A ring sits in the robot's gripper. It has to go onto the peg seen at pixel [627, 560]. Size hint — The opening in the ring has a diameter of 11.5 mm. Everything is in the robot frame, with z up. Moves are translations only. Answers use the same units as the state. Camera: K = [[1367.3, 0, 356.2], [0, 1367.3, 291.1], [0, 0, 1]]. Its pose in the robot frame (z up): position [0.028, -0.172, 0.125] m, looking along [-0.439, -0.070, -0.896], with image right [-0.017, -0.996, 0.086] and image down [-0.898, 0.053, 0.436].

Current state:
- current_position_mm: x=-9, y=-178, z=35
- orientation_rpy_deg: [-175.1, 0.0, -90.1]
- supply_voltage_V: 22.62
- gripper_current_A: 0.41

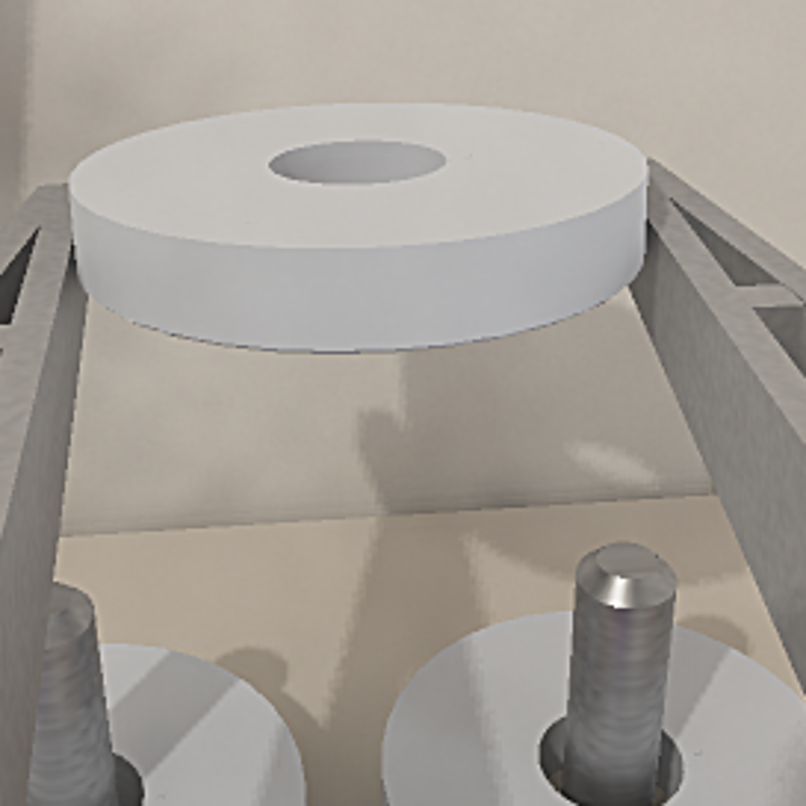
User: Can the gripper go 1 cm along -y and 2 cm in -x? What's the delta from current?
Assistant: x=-20, y=-10, z=0

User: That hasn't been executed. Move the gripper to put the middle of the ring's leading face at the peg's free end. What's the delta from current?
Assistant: x=-25, y=-19, z=2

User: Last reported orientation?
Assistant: [-175.1, 0.0, -90.1]
